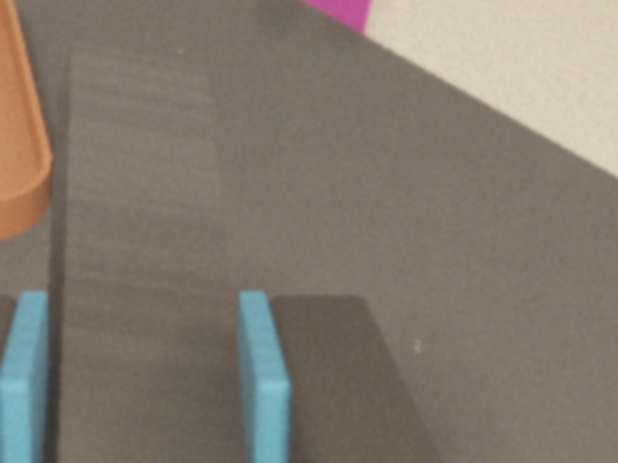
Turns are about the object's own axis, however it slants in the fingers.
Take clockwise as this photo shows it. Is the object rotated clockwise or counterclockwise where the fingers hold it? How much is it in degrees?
Clockwise, 15 degrees

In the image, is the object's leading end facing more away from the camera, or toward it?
Away
